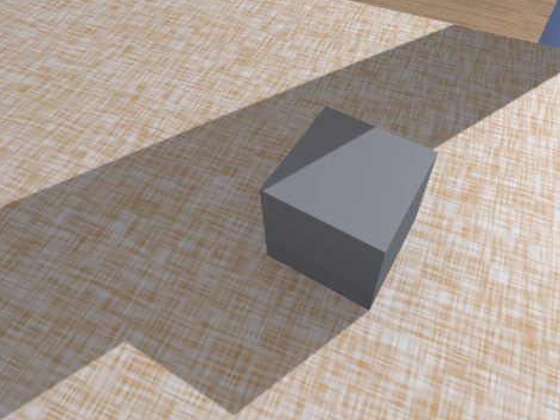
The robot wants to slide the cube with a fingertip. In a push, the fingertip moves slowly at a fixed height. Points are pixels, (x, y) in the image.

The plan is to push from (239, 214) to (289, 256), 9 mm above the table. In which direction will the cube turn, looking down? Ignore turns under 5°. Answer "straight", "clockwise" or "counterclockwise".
counterclockwise
